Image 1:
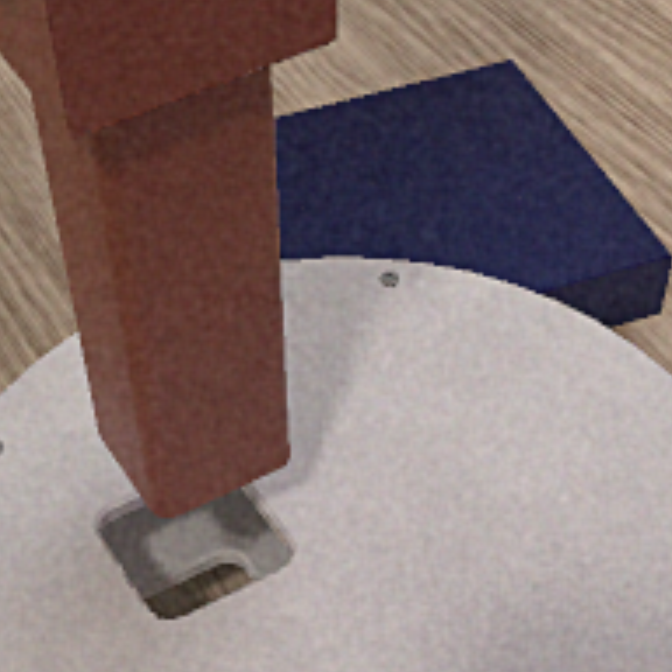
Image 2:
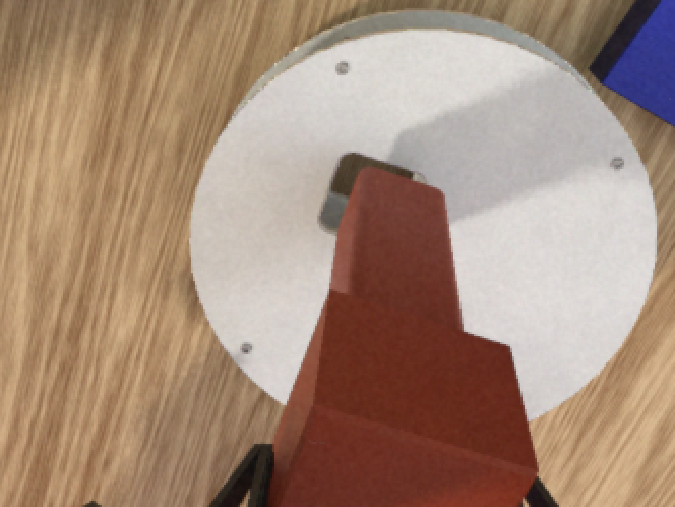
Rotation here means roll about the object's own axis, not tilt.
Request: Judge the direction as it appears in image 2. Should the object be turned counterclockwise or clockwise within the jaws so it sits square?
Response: counterclockwise
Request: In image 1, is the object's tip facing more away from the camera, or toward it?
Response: away
